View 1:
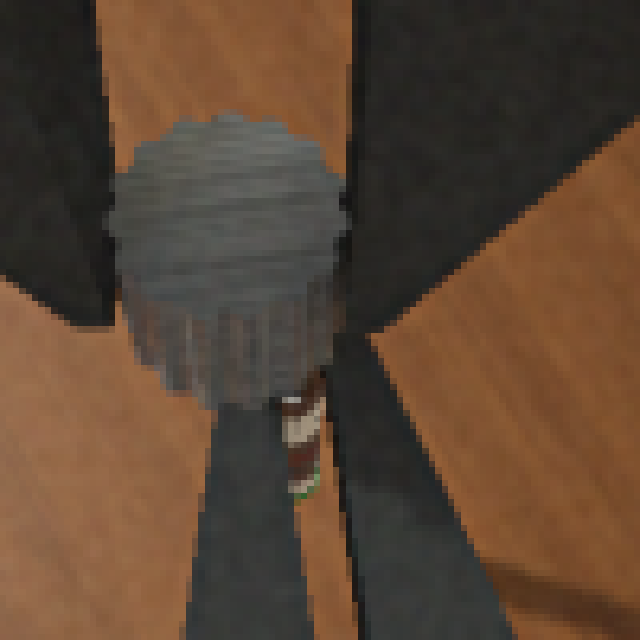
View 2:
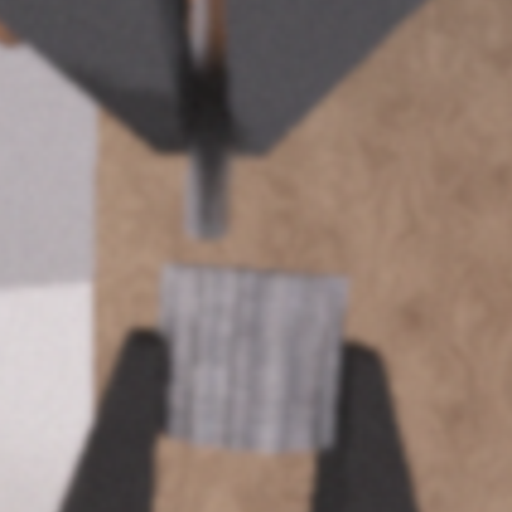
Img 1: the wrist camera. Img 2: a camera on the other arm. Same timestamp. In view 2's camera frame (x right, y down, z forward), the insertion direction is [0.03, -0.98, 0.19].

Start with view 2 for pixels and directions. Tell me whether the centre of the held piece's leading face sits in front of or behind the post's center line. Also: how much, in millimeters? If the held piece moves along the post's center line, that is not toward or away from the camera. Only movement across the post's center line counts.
in front, 6.2 mm
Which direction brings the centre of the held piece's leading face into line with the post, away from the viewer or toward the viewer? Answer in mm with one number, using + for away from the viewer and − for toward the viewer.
+6.2
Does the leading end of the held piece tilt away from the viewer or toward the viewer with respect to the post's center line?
toward
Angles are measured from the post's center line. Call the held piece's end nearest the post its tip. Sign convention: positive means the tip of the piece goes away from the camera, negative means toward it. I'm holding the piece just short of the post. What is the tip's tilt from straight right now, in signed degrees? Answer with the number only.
-12.4
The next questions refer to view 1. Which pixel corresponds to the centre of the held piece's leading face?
[234, 311]
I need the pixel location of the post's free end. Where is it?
[286, 261]
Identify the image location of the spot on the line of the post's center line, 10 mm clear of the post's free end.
[285, 233]
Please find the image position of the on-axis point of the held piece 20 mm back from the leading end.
[226, 211]
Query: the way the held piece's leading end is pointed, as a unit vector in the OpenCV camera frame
[0.02, 0.34, 0.94]
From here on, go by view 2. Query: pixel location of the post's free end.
[207, 240]
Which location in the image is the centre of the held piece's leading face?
[255, 270]
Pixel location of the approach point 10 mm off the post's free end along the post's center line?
[203, 318]
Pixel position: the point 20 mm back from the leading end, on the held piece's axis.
[243, 433]
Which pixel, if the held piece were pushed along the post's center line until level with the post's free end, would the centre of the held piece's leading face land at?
[256, 232]
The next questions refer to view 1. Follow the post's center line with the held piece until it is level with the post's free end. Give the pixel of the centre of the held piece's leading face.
[236, 322]
